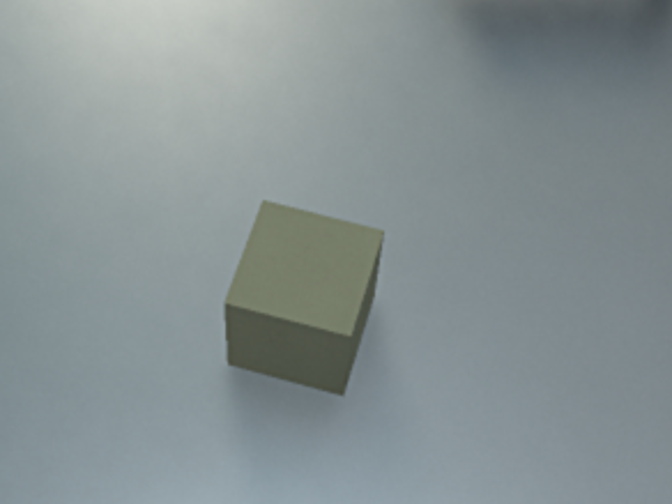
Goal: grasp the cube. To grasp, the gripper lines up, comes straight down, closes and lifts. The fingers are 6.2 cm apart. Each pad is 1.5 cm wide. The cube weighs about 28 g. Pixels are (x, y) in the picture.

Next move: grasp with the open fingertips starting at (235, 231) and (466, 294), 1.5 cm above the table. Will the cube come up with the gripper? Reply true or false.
true
